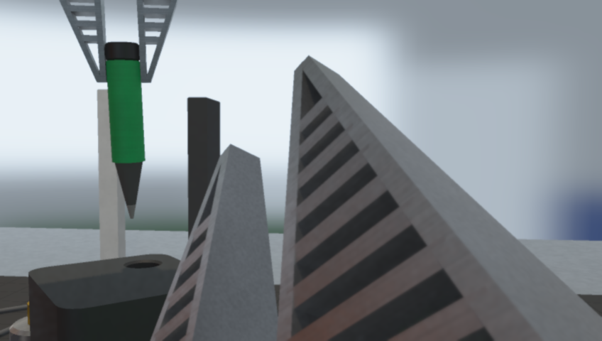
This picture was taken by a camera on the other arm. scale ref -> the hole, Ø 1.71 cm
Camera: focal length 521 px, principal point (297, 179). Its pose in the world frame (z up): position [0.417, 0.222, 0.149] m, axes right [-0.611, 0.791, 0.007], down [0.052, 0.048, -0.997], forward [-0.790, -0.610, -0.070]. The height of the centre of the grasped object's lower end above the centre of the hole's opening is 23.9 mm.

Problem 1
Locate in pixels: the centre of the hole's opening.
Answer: (143, 263)
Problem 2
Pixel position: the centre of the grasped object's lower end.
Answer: (131, 218)
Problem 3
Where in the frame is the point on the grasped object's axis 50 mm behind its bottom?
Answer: (126, 120)
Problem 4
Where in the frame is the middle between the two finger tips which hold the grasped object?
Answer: (124, 82)
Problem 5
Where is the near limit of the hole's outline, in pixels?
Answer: (143, 267)
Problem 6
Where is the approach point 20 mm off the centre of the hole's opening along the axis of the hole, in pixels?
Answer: (142, 225)
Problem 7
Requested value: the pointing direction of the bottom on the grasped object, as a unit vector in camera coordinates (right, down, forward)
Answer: [0.01, 0.99, 0.15]
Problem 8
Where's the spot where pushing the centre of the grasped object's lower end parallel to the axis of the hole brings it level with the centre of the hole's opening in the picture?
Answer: (132, 264)
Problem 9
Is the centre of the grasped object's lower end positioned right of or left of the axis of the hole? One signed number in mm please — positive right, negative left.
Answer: -5.2
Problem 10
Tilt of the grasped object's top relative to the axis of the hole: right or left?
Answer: left
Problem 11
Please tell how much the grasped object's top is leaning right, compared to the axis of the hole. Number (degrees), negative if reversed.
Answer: -2.1
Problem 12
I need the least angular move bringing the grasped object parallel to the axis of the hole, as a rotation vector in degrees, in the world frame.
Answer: [2, -4, 0]
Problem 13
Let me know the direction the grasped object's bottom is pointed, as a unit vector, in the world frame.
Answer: [-0.07, -0.04, -1.00]
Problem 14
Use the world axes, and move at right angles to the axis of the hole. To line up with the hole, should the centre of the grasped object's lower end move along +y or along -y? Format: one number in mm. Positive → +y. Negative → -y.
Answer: +3.4
